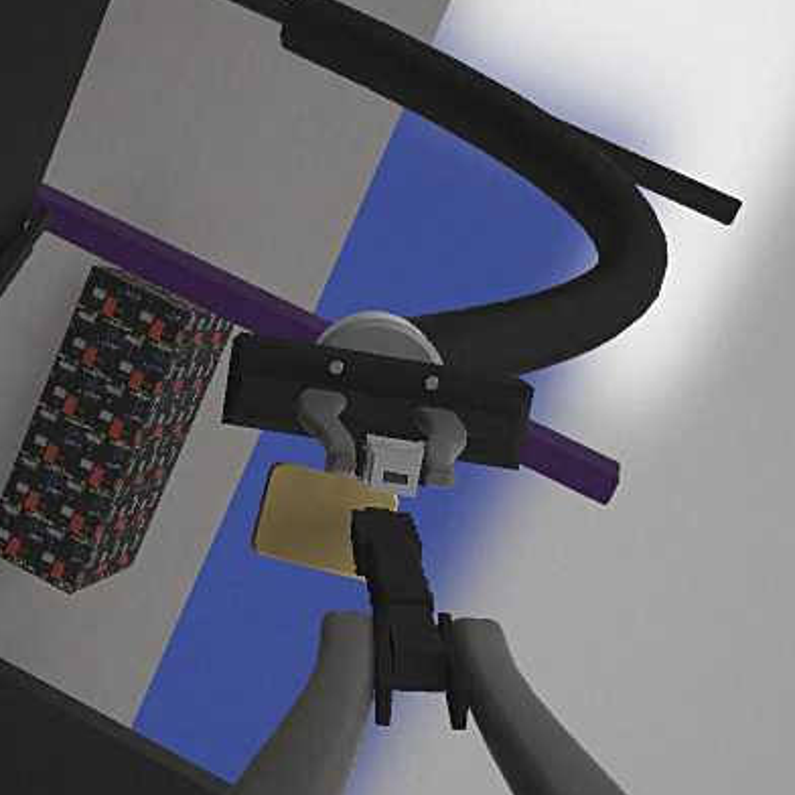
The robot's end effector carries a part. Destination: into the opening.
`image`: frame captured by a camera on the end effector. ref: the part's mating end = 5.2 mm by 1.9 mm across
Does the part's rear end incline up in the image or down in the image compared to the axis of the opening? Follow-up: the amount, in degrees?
0 deg
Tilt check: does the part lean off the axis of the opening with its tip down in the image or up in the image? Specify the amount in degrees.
0 deg
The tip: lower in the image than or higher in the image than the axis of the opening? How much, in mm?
1 mm lower
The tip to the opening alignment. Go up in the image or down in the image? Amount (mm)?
1 mm up
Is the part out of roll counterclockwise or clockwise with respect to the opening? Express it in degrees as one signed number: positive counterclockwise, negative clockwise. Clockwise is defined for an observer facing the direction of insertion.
6
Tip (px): (376, 511)
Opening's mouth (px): (395, 478)
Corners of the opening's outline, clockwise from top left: (383, 471), (407, 474), (406, 485), (382, 481)
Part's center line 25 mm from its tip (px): (384, 540)
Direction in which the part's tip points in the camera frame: [-0.07, -0.22, 0.97]
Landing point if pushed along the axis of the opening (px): (373, 482)
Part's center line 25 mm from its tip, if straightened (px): (380, 540)
